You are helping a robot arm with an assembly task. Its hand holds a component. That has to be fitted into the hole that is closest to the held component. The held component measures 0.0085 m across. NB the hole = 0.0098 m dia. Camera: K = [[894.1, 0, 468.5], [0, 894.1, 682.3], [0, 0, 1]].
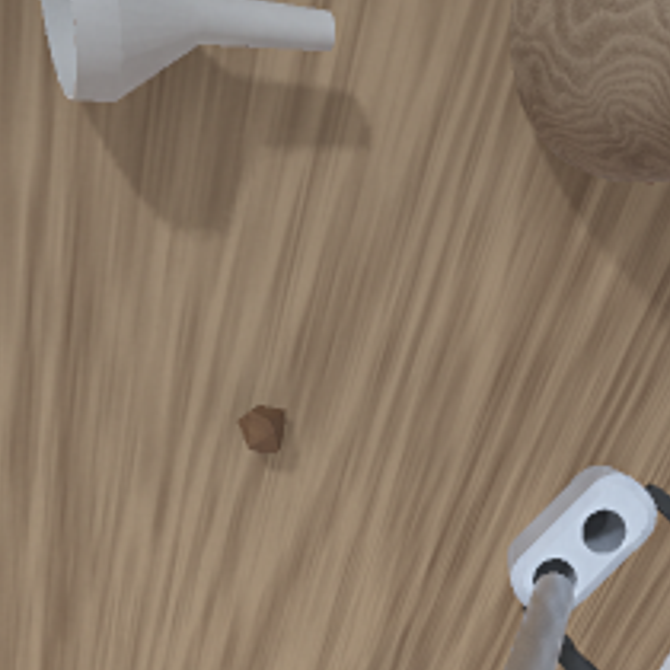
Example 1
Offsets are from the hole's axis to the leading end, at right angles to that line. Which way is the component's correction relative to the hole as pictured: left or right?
Right

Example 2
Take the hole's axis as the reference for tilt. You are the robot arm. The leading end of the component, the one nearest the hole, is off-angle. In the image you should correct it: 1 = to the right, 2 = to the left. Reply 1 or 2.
2

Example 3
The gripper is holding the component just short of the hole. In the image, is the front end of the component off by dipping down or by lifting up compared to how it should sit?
up
